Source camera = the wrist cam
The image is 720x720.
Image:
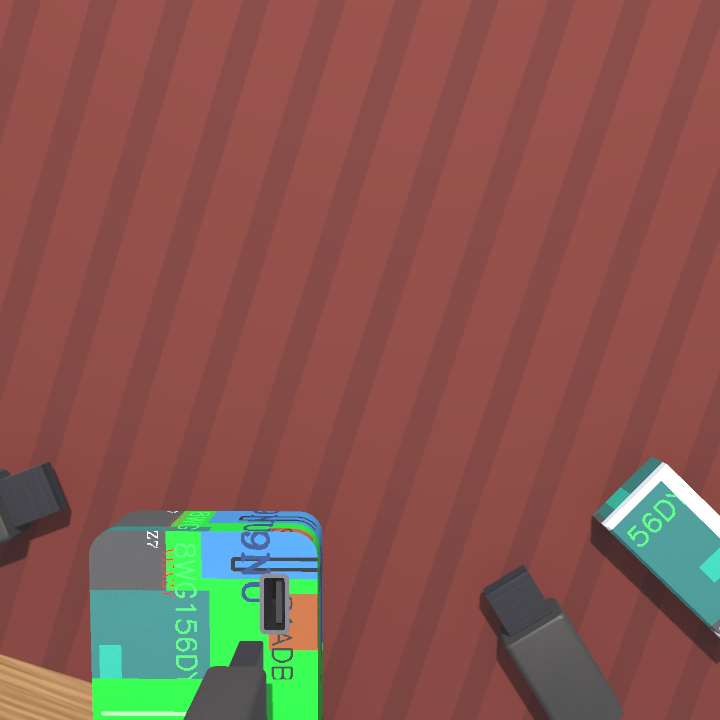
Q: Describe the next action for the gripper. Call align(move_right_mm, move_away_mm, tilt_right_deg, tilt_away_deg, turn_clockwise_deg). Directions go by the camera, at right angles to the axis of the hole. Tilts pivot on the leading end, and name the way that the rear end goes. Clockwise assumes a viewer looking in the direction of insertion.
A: align(0.0, 0.0, 1, 0, 0)

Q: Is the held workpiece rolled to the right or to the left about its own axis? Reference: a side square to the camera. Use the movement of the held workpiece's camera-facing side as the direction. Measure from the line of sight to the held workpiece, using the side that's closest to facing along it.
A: Left
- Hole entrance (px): (274, 604)
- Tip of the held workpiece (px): (251, 671)
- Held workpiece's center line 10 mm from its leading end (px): (239, 705)
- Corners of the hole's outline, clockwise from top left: (263, 577), (284, 578), (284, 630), (264, 630)
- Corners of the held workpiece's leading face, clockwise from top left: (239, 640), (263, 640), (263, 703), (239, 702)
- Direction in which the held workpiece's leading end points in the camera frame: [0.01, -0.06, 1.00]
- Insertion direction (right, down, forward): [0.00, -0.06, 1.00]
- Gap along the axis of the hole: 27 mm
